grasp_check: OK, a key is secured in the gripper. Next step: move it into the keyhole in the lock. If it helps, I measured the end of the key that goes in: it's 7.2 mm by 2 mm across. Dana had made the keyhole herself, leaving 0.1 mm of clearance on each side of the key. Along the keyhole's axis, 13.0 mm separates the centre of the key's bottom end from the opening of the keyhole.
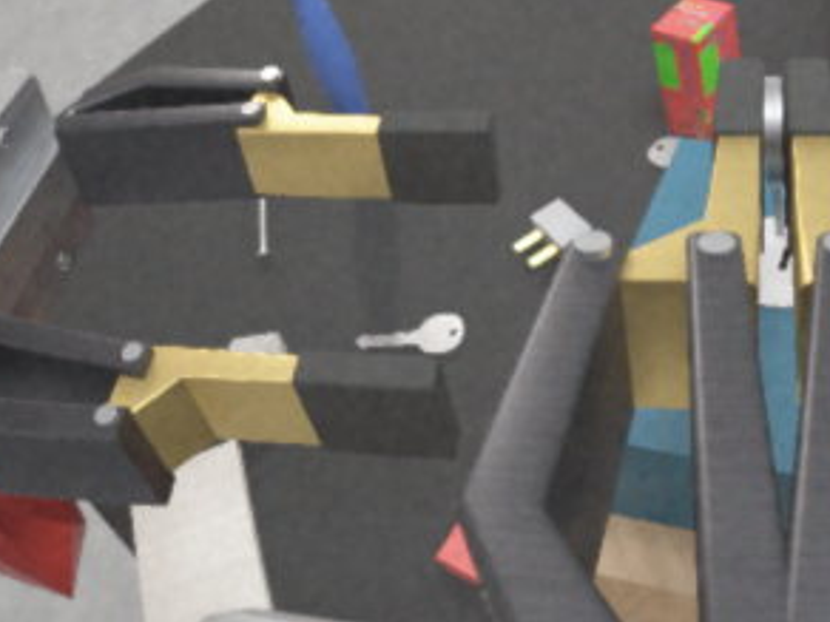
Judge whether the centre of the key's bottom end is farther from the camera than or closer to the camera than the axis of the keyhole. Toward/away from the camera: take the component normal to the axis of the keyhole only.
closer
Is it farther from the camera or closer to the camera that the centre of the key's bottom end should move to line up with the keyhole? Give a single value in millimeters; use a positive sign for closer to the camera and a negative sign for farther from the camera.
-2.8
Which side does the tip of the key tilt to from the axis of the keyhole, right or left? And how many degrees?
1 degree left
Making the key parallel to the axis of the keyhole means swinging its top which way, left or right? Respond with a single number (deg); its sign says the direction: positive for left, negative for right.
1
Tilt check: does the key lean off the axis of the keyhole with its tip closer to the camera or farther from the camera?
farther
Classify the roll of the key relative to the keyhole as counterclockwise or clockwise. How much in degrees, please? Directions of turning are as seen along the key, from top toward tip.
Can't tell exactly from this view: probably between 10 degrees clockwise and 19 degrees counterclockwise. I'd look again from closer, or from another side.
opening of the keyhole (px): (785, 258)
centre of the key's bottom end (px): (779, 229)
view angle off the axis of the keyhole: 42 degrees
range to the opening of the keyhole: 21.9 cm
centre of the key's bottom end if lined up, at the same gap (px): (781, 219)
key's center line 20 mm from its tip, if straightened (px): (773, 161)
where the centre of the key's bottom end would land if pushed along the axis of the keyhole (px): (783, 268)
